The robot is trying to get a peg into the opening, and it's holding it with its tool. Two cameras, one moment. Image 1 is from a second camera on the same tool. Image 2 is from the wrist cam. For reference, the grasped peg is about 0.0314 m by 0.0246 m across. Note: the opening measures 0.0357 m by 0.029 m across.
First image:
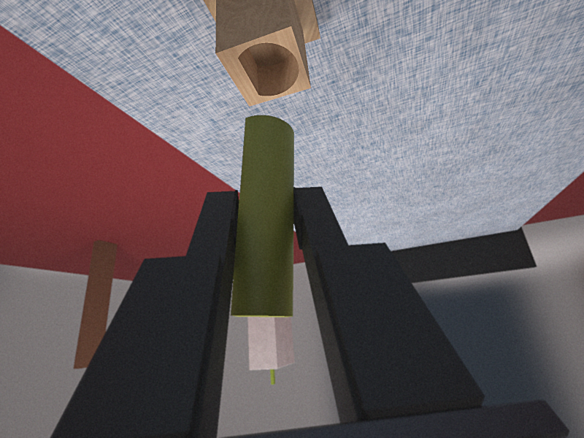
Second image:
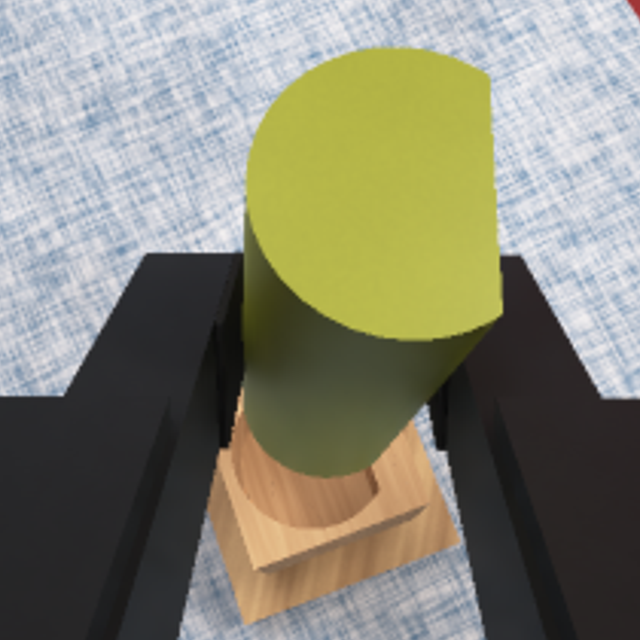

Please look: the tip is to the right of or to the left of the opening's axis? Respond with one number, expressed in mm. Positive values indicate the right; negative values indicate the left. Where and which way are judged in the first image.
-3.7

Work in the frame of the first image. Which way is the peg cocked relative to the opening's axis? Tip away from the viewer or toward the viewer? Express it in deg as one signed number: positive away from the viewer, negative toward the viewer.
-1.4

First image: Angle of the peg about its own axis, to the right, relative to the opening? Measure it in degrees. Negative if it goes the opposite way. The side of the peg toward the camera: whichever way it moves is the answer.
20.4

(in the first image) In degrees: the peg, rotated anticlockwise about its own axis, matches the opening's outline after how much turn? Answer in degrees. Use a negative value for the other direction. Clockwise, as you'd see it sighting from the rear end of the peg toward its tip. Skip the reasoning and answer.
20.4

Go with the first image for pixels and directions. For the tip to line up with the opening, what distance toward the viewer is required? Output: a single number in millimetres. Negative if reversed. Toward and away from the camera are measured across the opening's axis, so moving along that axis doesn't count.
4.4

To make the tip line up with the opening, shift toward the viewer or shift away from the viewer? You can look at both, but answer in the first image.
Toward

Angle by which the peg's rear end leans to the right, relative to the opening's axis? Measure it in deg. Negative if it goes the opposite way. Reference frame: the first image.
-5.3

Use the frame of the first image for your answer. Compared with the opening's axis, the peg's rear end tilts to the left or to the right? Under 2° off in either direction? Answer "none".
Left
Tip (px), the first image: (264, 134)
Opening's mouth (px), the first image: (267, 72)
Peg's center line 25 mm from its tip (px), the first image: (262, 177)
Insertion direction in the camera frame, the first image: [-0.08, -0.93, 0.35]
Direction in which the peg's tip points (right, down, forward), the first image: [0.01, -0.94, 0.33]
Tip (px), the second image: (326, 393)
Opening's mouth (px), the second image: (311, 447)
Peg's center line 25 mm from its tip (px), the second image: (339, 358)
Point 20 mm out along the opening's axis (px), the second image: (309, 433)
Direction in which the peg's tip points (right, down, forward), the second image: [-0.10, 0.31, 0.95]
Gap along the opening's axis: 39.0 mm
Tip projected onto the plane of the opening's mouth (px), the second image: (327, 427)
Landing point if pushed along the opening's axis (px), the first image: (261, 78)

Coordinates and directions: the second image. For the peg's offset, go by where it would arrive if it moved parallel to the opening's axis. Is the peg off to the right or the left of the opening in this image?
The right

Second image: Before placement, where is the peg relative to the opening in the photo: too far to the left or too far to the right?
It's too far to the right.
